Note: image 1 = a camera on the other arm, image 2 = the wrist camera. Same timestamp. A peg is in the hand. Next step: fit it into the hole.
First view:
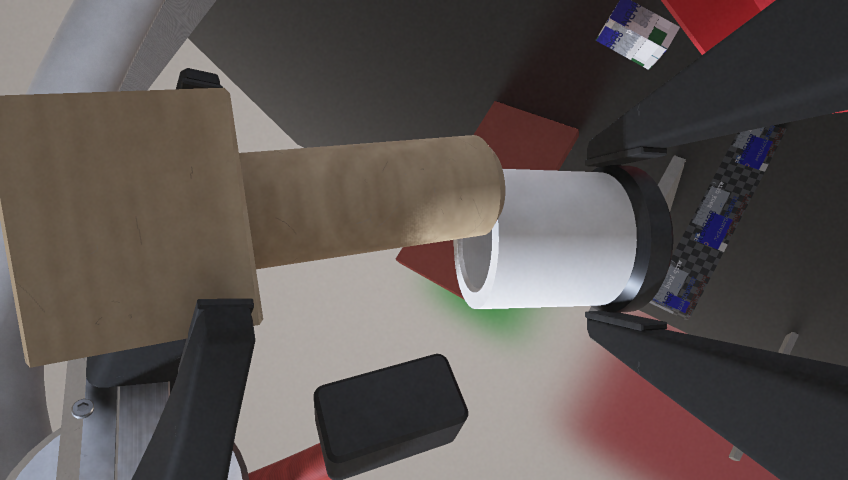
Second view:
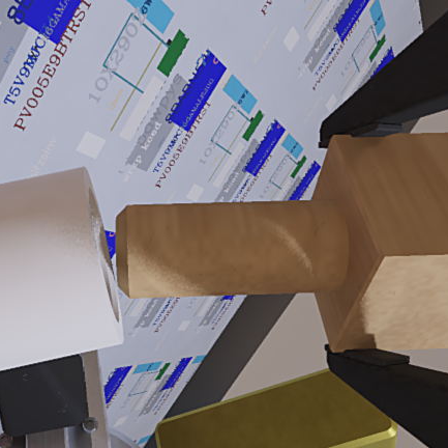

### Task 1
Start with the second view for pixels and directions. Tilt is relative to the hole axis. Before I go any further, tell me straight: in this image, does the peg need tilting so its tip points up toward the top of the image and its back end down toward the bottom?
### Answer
No

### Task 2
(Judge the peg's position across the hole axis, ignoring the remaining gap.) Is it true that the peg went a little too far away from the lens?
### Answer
Yes

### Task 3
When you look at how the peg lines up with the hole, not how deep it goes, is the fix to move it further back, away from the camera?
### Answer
No

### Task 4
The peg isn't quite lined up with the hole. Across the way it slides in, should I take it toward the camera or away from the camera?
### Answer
toward
